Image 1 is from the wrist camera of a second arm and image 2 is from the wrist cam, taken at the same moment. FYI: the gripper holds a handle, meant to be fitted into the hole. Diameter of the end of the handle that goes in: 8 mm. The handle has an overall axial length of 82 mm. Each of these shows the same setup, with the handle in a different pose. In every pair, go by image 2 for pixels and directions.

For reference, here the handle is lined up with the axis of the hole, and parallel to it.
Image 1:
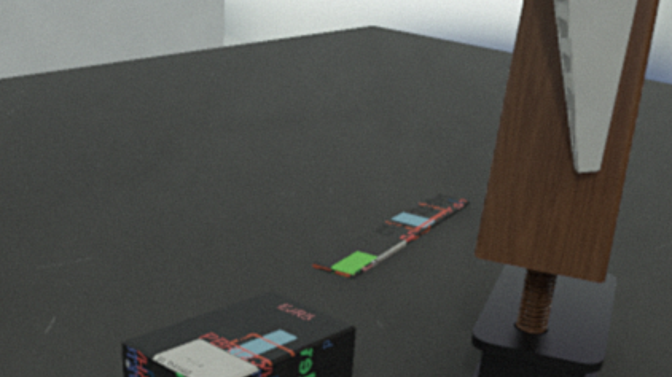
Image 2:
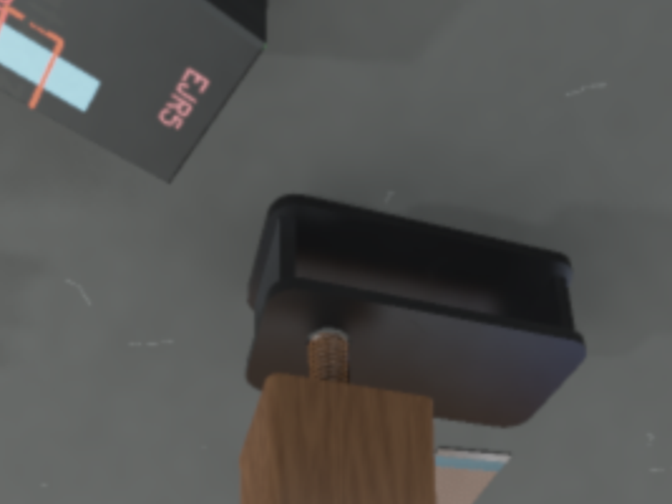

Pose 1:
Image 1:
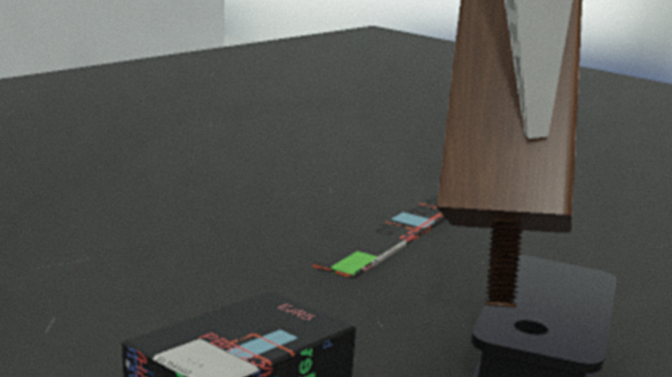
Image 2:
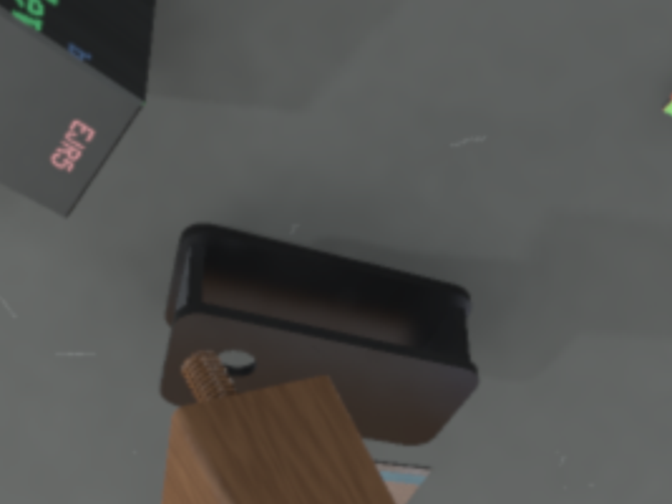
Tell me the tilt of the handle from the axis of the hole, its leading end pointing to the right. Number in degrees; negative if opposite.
-25.5
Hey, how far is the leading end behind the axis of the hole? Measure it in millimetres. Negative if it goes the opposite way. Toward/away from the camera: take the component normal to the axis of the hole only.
-8.8
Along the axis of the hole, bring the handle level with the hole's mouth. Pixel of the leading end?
(201, 333)

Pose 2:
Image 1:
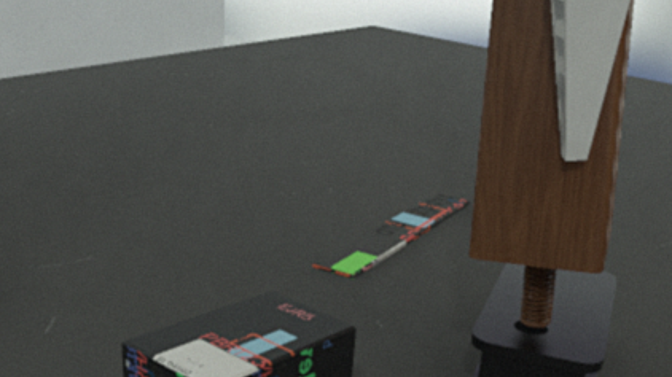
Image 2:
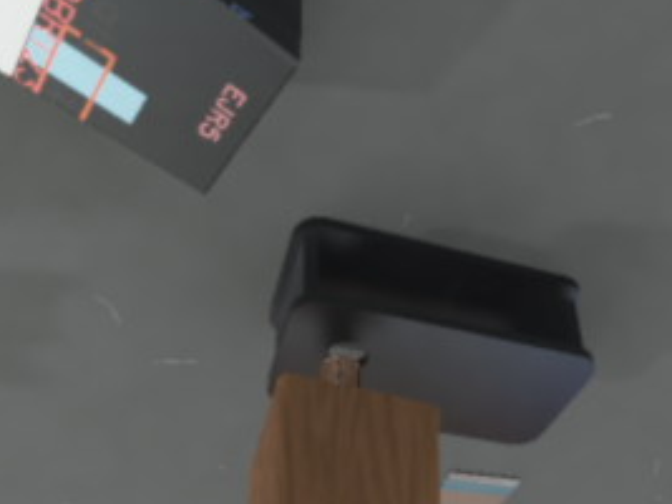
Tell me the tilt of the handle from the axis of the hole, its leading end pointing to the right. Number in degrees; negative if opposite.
+1.2
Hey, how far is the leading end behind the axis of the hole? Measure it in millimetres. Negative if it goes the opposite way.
+0.4
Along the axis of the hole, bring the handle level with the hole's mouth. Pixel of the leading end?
(340, 358)
